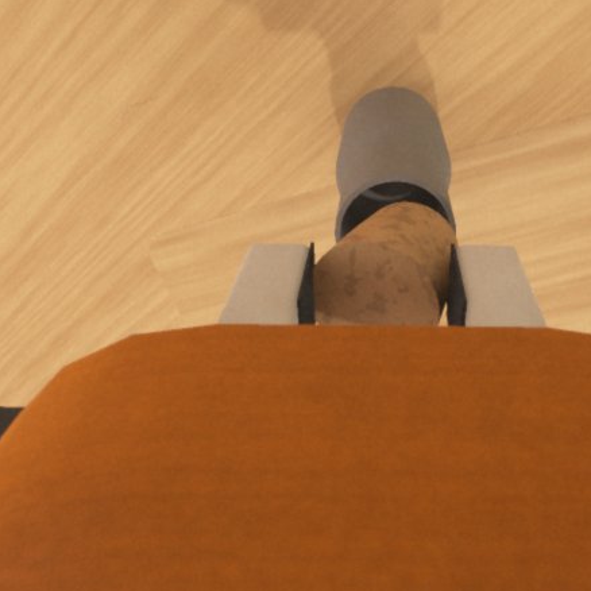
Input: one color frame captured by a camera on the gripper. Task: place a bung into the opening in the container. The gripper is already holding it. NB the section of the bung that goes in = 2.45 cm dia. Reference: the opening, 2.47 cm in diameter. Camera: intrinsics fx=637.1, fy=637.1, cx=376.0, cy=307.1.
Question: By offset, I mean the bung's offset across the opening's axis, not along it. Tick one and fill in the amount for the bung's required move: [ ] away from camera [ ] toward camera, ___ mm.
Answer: Toward camera, 2.2 mm
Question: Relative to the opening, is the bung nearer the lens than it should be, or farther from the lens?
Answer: Farther
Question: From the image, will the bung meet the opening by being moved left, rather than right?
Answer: Yes
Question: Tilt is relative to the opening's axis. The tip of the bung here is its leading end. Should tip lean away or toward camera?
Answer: toward
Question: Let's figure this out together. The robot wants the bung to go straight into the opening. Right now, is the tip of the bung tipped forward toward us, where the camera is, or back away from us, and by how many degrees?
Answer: Back away from us, 1.7 degrees.
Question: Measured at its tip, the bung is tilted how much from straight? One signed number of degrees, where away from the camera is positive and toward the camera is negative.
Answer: +1.7°
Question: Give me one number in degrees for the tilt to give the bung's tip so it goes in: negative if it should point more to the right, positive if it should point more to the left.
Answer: +17.8°
